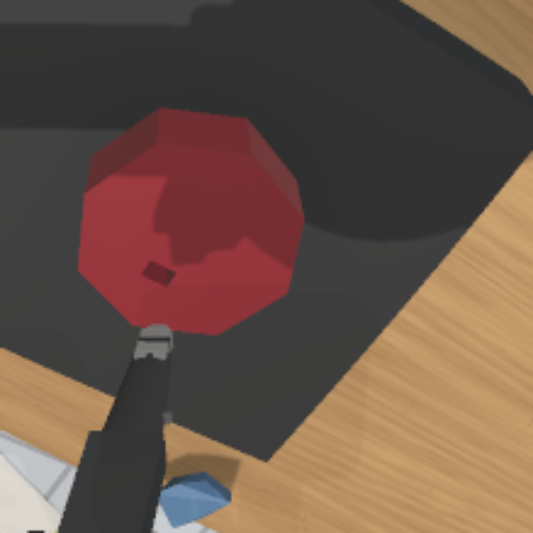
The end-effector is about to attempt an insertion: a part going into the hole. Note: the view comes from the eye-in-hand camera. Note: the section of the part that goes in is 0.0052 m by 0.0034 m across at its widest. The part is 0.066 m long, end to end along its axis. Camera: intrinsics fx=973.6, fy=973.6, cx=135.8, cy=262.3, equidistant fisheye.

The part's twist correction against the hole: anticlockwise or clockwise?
The twist correction is clockwise.
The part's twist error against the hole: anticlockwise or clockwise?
The twist error is anticlockwise.
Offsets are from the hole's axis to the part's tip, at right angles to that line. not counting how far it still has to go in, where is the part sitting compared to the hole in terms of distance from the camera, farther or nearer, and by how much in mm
nearer, 1.7 mm
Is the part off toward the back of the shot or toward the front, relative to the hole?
Toward the front
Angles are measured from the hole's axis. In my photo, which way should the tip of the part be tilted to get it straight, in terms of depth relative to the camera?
Toward the camera
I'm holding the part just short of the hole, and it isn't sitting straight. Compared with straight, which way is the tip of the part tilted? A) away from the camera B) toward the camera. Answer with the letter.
A
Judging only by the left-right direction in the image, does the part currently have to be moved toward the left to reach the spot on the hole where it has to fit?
Yes
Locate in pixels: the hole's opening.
(158, 273)
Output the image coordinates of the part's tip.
(160, 328)
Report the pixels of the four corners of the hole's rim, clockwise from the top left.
(150, 260), (176, 272), (166, 287), (140, 274)
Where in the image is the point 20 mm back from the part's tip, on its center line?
(140, 401)
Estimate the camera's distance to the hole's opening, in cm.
18.4 cm
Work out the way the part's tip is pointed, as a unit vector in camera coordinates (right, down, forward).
[0.17, -0.51, 0.84]
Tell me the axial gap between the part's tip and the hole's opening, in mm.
19.1 mm
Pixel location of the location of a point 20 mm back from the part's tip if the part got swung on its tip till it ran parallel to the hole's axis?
(156, 406)
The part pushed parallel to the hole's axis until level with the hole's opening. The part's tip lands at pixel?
(162, 266)
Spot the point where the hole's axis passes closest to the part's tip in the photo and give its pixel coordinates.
(155, 335)
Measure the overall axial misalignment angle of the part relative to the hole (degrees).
7.5°
